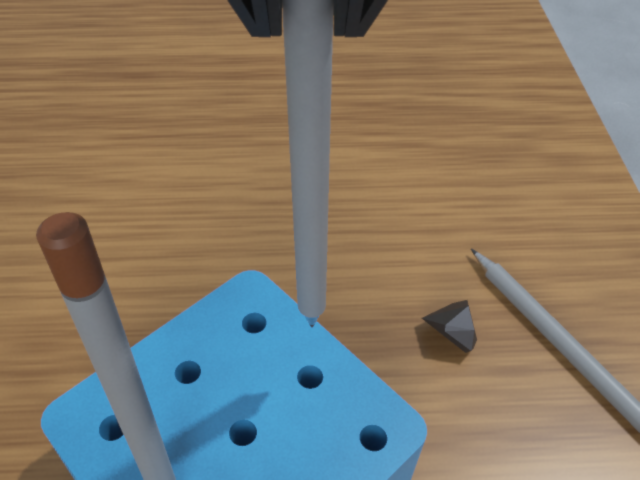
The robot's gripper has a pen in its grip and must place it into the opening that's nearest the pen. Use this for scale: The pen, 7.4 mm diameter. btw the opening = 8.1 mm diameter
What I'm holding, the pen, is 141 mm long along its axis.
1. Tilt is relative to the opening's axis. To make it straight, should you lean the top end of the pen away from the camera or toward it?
away
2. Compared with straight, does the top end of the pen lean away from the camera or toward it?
toward
